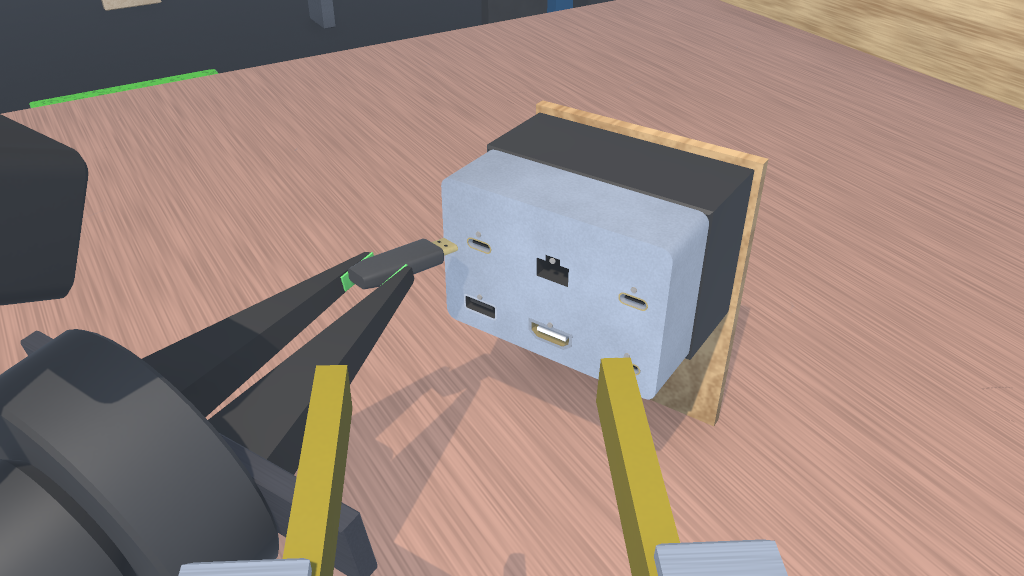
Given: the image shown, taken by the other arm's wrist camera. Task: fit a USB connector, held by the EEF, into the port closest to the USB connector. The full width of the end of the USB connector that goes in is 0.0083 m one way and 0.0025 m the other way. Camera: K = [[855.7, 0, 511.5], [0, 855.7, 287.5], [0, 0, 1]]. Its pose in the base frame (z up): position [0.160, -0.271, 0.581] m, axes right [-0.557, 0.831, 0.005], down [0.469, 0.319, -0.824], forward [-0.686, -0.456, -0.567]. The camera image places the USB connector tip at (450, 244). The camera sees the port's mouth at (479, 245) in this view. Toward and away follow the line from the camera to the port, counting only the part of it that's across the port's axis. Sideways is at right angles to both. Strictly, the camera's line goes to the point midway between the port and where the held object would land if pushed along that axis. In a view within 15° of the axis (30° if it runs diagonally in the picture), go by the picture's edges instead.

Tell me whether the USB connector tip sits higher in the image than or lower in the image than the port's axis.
higher

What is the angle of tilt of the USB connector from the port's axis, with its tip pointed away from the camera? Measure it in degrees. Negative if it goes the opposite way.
-8

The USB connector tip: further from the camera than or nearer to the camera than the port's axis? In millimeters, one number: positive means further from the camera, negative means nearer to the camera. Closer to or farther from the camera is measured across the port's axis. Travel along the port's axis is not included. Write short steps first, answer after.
Tip at (450, 244), port at (479, 245)
Gap along the axis ≈ 8.5 mm
Pushed straight in, it lands at (466, 233)
Its miss has a component of 3.3 px further from the camera
Scale that way ≈ 2.04 px/mm
Offset = 3.3 / 2.04 = 1.6 mm
Answer: 1.6

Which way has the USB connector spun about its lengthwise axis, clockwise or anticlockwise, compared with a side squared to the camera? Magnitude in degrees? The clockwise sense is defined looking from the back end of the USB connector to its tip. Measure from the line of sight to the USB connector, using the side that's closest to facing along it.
clockwise, 32 degrees

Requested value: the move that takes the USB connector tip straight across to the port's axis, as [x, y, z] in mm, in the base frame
[0.0, 5.3, -3.0]

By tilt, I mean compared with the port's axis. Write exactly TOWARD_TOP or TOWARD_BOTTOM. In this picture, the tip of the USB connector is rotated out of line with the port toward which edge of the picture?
TOWARD_BOTTOM

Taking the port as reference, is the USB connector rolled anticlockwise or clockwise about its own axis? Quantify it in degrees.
anticlockwise, 3 degrees

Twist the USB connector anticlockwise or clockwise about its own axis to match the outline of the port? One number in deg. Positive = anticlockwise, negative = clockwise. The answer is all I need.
-3

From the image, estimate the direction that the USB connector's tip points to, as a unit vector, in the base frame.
[-0.96, 0.26, -0.06]

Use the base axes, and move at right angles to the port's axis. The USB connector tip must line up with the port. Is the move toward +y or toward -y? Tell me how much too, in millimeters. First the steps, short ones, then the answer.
Move toward the bottom of the picture ≈ 5.9 mm, along [0.00, 0.71, -0.70]
Move further from the camera ≈ -1.6 mm, along [0.00, -0.70, -0.71]
y: 5.9 × 0.71 + -1.6 × -0.7 = 5.3 mm
Answer: +y, 5.3 mm

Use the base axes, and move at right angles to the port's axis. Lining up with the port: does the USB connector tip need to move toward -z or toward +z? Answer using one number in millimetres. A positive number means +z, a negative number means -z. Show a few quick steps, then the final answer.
Move toward the bottom of the picture ≈ 5.9 mm, along [0.00, 0.71, -0.70]
Move further from the camera ≈ -1.6 mm, along [0.00, -0.70, -0.71]
z: 5.9 × -0.7 + -1.6 × -0.71 = -3.0 mm
Answer: -3.0
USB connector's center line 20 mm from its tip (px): (400, 262)
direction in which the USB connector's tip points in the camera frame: [0.75, -0.32, 0.57]
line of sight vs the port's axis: 47 degrees
